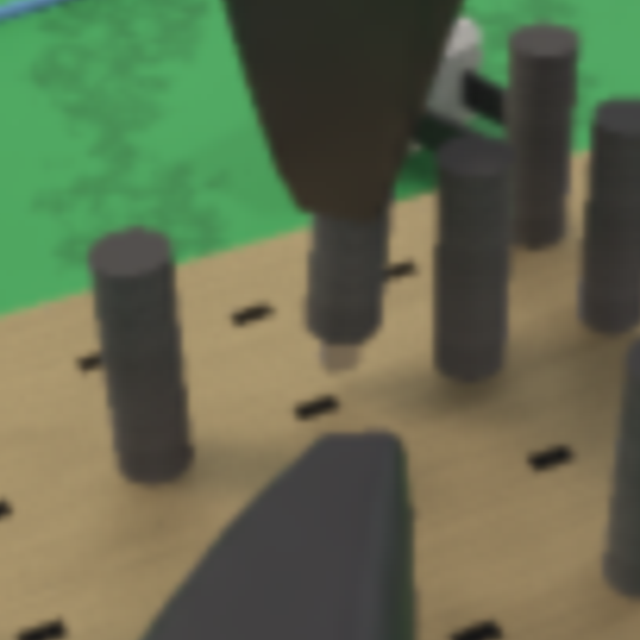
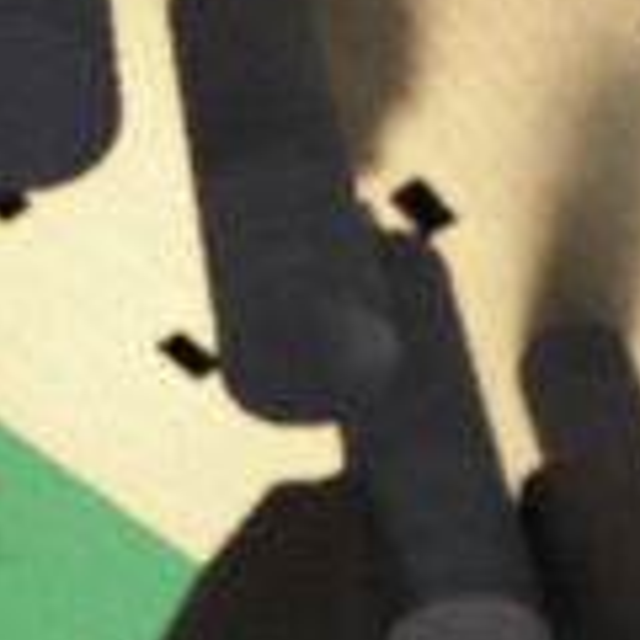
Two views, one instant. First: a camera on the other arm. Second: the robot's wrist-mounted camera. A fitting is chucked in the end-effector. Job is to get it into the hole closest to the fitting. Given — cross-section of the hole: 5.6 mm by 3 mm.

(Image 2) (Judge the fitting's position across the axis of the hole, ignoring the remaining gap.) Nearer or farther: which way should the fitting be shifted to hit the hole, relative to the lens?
Farther
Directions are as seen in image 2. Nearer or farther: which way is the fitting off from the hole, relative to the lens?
Nearer
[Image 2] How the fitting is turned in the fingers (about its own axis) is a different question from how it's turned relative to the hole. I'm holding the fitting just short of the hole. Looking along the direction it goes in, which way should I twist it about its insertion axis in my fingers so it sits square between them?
Clockwise
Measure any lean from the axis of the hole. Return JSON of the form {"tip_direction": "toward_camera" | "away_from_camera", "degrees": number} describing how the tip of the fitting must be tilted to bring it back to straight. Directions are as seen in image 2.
{"tip_direction": "toward_camera", "degrees": 5}
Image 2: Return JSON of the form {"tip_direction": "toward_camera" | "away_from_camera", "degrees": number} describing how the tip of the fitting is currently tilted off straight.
{"tip_direction": "away_from_camera", "degrees": 5}
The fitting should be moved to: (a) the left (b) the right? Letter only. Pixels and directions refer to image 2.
b
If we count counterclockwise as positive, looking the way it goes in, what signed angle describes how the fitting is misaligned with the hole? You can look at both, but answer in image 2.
-12°
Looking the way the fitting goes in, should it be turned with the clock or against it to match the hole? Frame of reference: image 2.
Against it
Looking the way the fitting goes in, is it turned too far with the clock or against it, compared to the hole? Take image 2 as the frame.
With it
